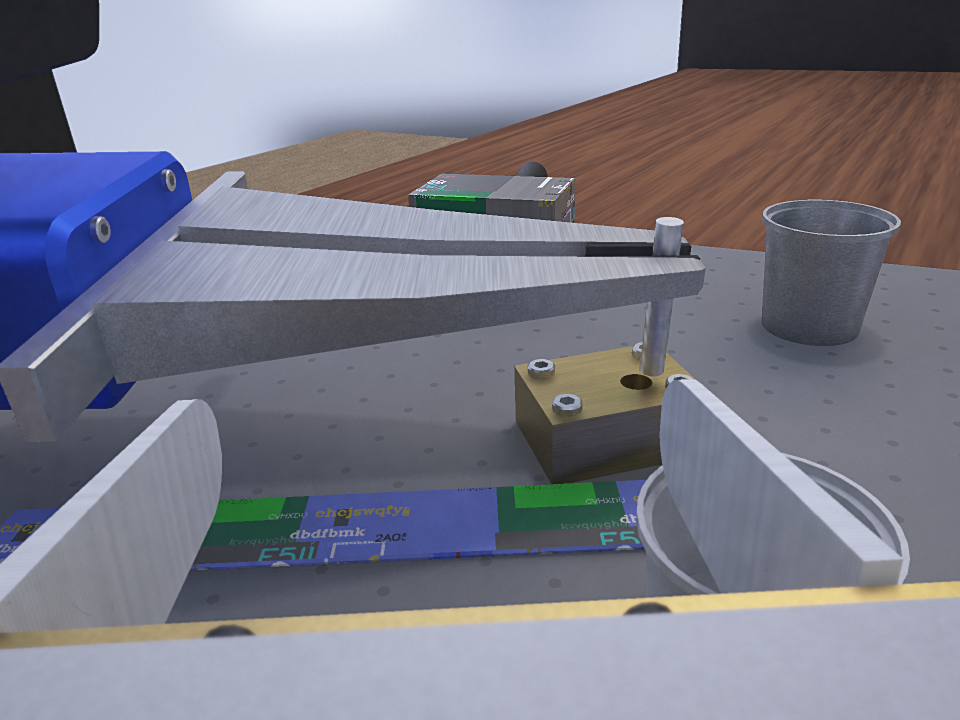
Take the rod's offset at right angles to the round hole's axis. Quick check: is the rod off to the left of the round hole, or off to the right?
It's off to the right.
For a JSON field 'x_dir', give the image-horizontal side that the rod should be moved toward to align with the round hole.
left
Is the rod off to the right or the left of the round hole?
It's off to the right.
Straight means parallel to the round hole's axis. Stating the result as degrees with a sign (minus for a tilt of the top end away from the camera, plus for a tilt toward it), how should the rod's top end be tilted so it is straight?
-2°
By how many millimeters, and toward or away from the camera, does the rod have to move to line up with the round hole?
1.1 mm toward the camera.
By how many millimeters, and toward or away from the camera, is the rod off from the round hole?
1.1 mm away from the camera.
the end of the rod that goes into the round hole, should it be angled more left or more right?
right
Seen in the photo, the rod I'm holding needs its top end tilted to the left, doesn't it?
Yes
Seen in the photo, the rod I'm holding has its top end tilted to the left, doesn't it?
No
